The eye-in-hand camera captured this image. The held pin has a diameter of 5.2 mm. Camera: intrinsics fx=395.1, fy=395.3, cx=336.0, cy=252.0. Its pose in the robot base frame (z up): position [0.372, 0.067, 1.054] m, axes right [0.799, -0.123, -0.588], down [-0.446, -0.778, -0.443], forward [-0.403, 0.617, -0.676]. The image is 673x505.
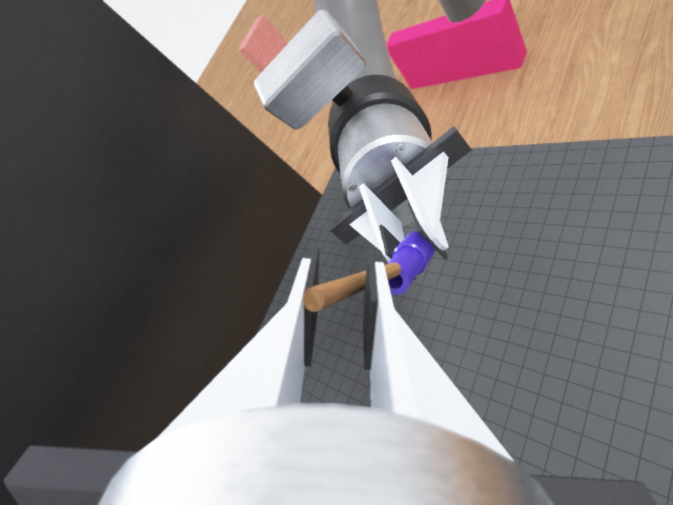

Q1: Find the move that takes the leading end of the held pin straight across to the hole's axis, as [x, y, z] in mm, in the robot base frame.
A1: [-2.9, -2.4, -3.3]
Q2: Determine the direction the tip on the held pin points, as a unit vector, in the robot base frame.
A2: [-0.03, 0.56, -0.83]
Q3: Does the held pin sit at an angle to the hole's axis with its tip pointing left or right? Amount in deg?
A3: left, 1°
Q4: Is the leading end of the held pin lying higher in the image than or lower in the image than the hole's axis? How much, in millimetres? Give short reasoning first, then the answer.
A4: Tip at [394, 269], hole at [393, 280]
Gap along the axis ≈ 0.9 mm
Pushed straight in, it lands at [394, 268]
Its miss has a component of 12.1 px up in the image
Scale that way ≈ 2.4 px/mm
Offset = 12.1 / 2.4 = 5.0 mm
Final answer: higher, 5.0 mm
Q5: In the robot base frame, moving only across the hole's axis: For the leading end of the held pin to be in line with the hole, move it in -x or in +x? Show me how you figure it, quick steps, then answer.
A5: Move right ≈ -0.1 mm, along [0.81, -0.47, -0.34]
Move down in the image ≈ 5.0 mm, along [-0.56, -0.49, -0.66]
x: -0.1 × 0.81 + 5.0 × -0.56 = -2.9 mm
Final answer: -x
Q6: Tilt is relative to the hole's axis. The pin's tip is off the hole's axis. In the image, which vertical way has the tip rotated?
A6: Down
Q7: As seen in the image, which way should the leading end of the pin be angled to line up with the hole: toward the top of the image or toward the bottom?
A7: top
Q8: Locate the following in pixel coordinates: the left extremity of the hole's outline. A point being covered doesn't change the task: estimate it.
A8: [385, 278]
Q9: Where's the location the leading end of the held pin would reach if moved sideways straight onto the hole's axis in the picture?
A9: [393, 281]
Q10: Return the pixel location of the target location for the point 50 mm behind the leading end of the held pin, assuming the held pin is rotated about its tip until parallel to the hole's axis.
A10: [339, 338]
